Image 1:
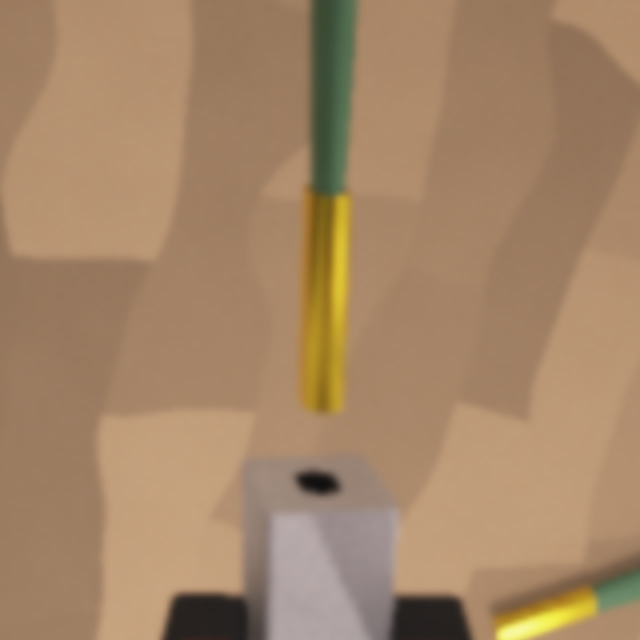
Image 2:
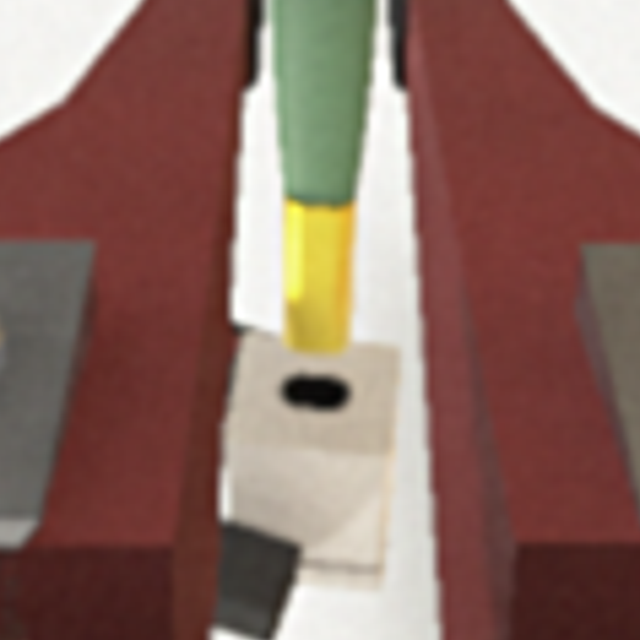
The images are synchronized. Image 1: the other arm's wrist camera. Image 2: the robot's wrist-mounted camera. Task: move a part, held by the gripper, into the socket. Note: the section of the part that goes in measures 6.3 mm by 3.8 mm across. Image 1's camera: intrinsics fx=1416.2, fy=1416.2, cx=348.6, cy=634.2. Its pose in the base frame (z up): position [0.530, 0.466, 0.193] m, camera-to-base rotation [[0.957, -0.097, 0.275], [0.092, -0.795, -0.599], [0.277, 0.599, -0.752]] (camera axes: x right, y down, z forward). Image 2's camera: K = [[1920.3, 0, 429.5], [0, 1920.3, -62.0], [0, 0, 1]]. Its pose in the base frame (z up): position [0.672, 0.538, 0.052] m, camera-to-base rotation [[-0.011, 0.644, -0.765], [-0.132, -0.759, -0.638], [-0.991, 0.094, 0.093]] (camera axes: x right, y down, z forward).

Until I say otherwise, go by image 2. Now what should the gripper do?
It's lined up and straight, so push it straight in.
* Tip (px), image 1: [320, 403]
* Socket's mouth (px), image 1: [317, 482]
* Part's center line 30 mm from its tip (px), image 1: [331, 55]
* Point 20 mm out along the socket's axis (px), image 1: [324, 270]
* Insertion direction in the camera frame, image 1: [-0.04, 0.89, 0.45]
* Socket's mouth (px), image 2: [315, 392]
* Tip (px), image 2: [316, 338]
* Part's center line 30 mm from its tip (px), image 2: [322, 97]
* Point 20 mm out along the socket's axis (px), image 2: [319, 246]
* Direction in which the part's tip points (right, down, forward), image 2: [-0.05, 0.76, 0.64]
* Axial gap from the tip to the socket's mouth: 8 mm
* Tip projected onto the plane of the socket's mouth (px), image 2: [315, 392]
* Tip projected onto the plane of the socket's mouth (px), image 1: [318, 482]
